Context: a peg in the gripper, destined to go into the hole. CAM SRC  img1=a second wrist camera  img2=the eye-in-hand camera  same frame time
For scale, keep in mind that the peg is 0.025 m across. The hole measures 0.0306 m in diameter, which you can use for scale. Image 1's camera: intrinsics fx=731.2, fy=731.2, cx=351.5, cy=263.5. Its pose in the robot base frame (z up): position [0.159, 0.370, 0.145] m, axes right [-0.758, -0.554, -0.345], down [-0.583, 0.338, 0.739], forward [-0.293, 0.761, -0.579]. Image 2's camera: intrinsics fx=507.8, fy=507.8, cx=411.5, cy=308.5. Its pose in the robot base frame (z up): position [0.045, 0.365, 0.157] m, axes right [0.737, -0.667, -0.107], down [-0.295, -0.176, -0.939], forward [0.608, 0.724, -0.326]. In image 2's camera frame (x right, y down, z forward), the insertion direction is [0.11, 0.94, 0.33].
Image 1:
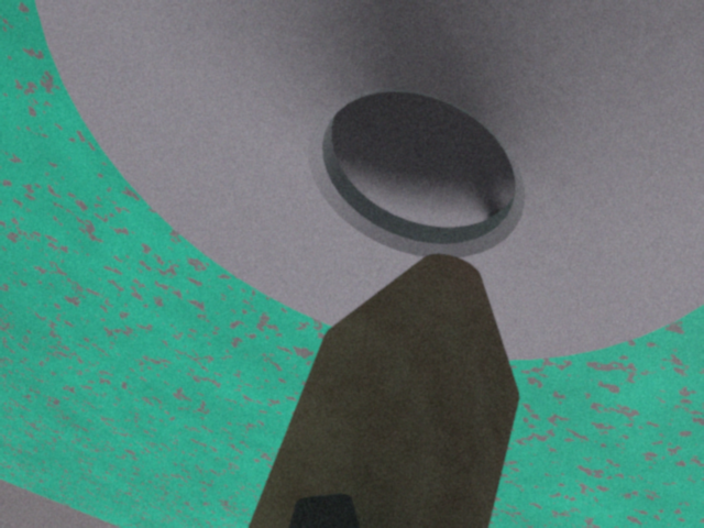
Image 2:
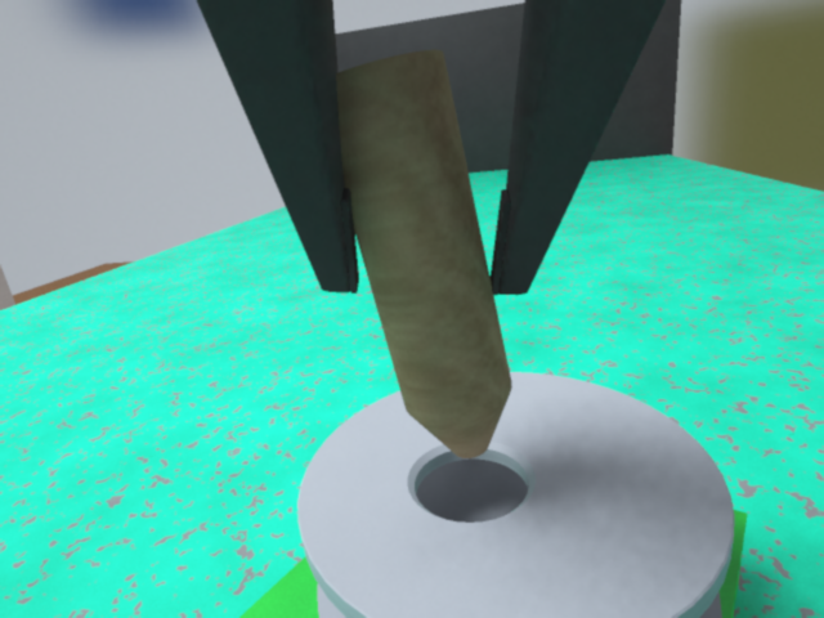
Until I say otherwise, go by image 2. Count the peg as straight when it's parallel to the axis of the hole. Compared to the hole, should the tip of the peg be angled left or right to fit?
Left.
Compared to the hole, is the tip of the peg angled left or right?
Right.
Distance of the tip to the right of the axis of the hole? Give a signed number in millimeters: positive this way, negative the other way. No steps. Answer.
0.8
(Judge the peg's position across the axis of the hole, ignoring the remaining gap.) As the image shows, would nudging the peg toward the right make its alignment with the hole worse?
Yes
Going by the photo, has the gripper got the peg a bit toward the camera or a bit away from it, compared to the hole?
A bit toward the camera, 10.5 mm.
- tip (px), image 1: x=450, y=272
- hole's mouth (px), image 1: x=412, y=182
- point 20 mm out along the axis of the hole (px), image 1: x=368, y=281
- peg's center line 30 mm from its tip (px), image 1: x=381, y=489
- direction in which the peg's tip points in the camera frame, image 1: [0.33, -0.82, 0.47]
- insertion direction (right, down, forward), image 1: [0.34, -0.74, 0.58]
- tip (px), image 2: x=471, y=447
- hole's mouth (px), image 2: x=470, y=476
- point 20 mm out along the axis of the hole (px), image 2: x=464, y=411
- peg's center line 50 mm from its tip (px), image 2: x=421, y=246
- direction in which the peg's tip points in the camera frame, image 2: [0.24, 0.92, 0.31]
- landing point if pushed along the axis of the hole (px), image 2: x=475, y=503
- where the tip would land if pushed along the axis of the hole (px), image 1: x=480, y=188
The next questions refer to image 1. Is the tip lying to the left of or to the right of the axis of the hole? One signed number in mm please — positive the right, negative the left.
9.7
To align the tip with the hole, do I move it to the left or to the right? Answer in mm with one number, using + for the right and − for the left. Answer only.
-9.7
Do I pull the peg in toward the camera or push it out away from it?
Push it out away from the camera, 4.0 mm.
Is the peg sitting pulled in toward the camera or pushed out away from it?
Pulled in toward the camera, 4.0 mm.
